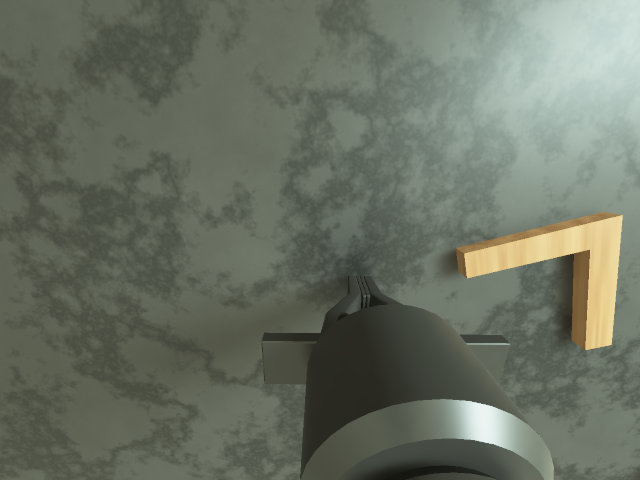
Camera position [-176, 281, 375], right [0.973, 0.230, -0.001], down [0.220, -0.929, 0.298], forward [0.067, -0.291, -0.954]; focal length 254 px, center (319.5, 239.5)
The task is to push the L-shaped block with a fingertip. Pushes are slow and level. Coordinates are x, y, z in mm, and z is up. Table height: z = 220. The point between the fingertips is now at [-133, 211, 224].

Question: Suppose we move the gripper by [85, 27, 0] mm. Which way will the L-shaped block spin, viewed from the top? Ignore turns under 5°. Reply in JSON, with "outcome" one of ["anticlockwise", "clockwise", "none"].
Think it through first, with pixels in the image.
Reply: The push goes from [359, 285] to [496, 276].
In the image, it goes mostly right.
The center of mass is at [562, 269].
The push's line passes through the center of mass.
Pushing right, through the center of mass, slides it with almost no turn.
Answer: {"outcome": "none"}

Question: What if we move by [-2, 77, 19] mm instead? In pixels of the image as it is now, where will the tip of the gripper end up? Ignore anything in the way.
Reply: [402, 168]

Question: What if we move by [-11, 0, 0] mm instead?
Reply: [343, 282]
